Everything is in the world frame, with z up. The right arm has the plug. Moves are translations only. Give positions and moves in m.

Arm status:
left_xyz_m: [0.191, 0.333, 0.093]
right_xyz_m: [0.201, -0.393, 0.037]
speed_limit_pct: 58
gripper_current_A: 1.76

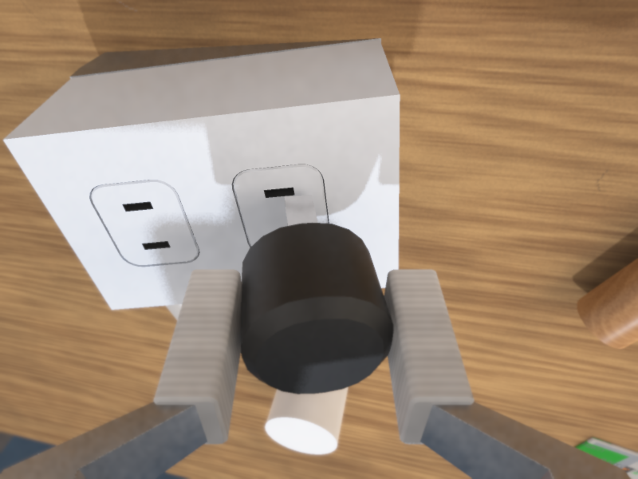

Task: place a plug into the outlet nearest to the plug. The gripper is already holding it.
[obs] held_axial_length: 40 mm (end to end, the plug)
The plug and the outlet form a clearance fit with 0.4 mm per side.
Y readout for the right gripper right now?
-0.393 m
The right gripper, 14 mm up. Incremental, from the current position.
[0.000, 0.000, 0.014]
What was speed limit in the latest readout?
58%
